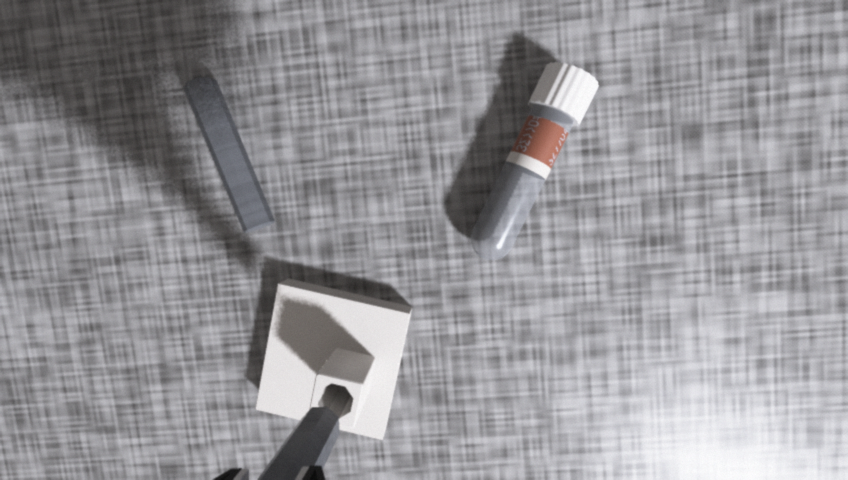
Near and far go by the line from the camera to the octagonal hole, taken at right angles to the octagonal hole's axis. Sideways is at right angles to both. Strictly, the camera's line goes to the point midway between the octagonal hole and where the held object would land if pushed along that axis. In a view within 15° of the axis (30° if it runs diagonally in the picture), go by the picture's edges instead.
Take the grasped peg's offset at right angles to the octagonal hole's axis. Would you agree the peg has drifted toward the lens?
No
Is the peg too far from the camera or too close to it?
Too far from the camera, by 0.7 mm.
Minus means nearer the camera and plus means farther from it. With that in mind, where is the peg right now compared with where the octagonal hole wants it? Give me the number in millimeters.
+0.7 mm
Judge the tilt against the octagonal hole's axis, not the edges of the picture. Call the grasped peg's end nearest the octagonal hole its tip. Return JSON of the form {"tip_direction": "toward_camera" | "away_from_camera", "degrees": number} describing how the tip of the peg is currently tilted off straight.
{"tip_direction": "away_from_camera", "degrees": 7}
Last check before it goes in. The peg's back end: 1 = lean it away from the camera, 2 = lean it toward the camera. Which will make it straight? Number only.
1
